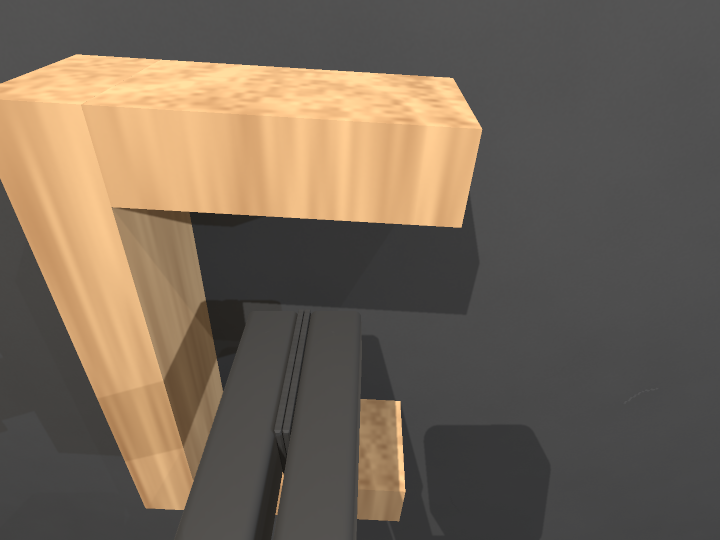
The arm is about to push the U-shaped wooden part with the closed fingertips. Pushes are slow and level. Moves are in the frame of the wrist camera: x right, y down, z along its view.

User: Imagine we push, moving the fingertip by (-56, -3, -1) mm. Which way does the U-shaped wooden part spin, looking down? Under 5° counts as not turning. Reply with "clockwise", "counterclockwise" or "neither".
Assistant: neither

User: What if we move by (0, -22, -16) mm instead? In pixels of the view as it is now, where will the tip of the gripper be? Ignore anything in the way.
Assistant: (299, 249)
